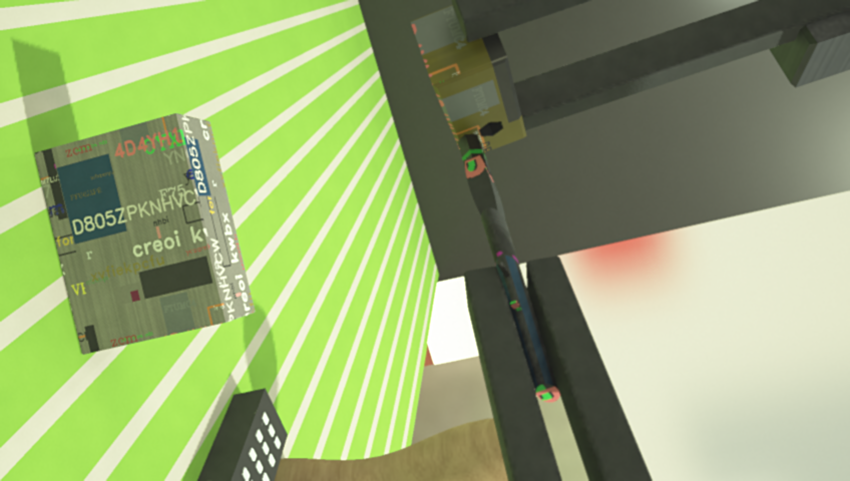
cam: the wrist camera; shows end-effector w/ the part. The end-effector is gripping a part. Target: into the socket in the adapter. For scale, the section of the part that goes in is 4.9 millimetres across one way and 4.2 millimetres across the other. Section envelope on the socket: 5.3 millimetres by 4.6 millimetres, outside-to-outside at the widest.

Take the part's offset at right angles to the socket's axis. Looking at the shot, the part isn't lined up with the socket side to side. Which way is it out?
Left
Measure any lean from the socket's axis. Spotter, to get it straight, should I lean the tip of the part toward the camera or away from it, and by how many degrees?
Toward the camera, 10°
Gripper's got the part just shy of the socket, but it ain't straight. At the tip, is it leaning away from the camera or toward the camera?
Away
